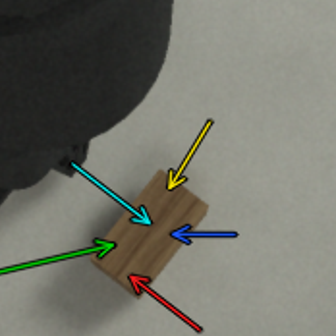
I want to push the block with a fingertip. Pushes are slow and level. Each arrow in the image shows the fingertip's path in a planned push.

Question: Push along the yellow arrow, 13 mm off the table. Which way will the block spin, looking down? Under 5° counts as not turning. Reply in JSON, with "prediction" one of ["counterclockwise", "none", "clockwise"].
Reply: {"prediction": "none"}
